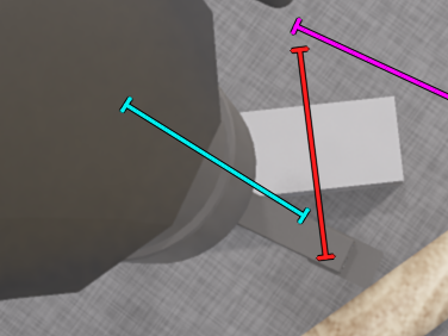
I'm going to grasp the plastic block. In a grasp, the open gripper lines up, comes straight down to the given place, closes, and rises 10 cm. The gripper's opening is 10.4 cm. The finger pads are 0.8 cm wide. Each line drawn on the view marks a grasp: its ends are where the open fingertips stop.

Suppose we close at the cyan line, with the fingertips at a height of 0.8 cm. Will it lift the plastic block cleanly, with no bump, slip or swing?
No.
